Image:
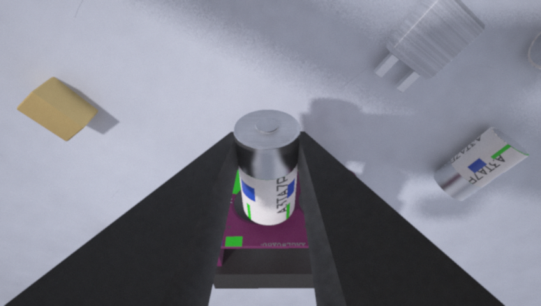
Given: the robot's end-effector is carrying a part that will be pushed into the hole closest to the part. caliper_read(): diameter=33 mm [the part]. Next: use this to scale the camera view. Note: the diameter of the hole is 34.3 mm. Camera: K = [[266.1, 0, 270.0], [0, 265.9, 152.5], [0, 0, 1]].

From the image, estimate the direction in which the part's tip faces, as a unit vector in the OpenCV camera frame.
[0.01, 0.74, 0.67]
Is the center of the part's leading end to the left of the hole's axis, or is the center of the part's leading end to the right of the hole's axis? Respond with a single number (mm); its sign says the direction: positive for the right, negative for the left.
6.8
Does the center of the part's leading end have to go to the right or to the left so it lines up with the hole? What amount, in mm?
Left, 6.8 mm
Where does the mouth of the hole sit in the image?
(258, 200)
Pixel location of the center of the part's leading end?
(268, 203)
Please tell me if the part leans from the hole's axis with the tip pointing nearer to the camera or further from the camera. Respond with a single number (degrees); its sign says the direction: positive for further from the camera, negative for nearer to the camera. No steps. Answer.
1
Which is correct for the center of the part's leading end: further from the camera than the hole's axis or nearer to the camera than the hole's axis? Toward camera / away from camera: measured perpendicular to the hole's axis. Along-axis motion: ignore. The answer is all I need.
Nearer
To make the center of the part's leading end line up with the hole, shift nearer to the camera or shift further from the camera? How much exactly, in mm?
Further, 8.5 mm
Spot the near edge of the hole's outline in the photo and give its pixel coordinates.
(259, 221)
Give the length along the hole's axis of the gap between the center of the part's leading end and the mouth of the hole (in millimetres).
7.3 mm
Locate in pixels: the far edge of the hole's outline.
(258, 182)
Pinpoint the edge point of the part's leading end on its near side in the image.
(270, 225)
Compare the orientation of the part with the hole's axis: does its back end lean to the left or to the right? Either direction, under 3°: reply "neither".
neither
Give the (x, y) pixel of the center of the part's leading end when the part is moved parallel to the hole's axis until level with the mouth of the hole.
(269, 210)
